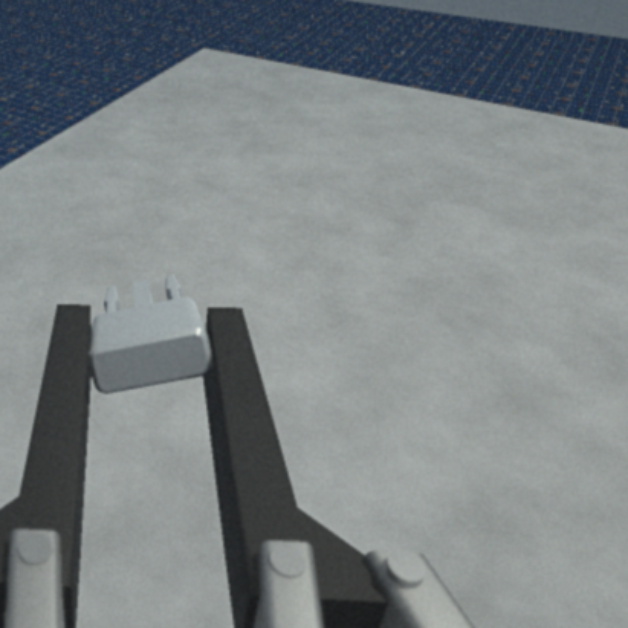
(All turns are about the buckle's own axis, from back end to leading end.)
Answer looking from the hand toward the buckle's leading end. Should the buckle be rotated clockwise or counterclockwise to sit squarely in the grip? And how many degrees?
13 degrees clockwise

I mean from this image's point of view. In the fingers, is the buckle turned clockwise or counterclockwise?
Counterclockwise
